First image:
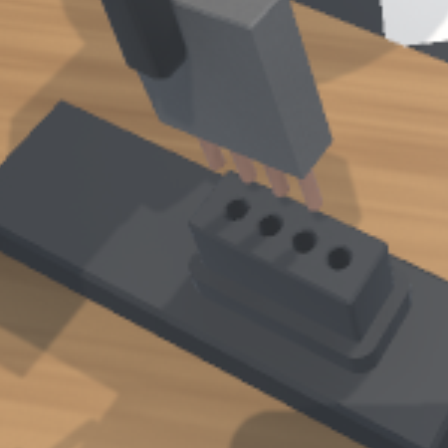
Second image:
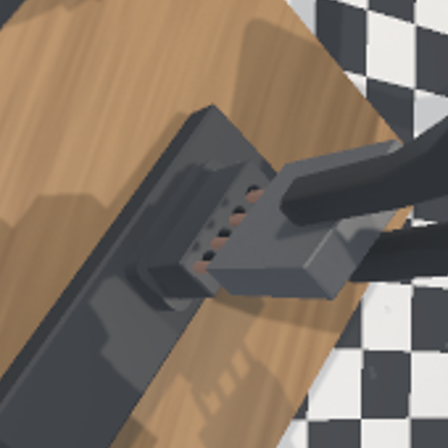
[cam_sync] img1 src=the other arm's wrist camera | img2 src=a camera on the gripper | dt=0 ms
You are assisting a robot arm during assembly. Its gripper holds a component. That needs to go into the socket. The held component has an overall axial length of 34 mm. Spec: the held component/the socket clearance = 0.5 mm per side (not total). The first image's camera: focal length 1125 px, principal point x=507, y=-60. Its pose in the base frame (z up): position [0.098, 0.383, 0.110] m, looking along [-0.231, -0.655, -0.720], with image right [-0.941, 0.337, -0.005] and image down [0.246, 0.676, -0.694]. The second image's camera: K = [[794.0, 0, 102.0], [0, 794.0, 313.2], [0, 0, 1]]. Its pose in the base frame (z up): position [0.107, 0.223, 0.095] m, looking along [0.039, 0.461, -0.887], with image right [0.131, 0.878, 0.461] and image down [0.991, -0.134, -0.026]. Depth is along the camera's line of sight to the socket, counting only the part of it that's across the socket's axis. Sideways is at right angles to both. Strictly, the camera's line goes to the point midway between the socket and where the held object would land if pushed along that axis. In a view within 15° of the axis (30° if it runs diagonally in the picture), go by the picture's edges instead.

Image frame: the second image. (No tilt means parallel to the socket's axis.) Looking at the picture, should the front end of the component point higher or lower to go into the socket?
lower
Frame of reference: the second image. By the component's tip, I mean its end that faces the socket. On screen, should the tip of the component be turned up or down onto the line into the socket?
down
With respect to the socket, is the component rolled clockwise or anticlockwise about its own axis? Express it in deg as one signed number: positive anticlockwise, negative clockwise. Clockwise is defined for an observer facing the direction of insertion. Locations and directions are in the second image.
-1
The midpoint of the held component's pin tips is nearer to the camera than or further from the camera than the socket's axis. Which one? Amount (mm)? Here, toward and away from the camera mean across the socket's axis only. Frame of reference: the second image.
Nearer, 5.0 mm
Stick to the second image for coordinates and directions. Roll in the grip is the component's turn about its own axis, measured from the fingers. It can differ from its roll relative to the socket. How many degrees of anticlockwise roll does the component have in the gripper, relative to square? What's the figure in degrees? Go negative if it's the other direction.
0
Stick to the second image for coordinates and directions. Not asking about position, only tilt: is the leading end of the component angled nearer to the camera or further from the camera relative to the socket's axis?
Further
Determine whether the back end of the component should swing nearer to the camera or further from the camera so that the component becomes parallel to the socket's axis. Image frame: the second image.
Further
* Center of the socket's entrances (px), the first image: x=286, y=232
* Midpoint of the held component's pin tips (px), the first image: x=265, y=183
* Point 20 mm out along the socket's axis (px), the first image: x=260, y=141
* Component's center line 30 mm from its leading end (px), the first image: x=198, y=11
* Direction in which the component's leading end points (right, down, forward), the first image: [0.10, 0.75, 0.65]
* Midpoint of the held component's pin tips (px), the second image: x=225, y=232
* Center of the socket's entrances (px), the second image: x=232, y=227
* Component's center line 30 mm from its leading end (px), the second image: x=343, y=220
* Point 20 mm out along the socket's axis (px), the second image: x=314, y=210
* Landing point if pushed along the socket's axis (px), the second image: x=209, y=235
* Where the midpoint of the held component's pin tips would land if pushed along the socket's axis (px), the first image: x=270, y=201
